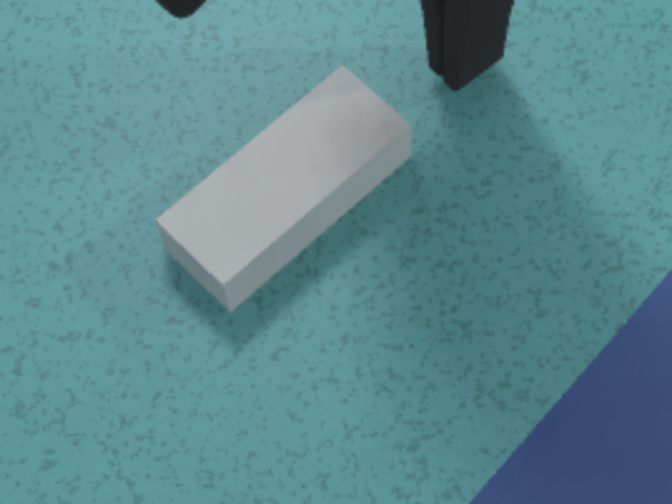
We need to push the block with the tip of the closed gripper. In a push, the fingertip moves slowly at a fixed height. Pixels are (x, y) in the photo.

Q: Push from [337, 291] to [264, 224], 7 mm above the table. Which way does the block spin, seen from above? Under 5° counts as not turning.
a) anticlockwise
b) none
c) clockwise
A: c
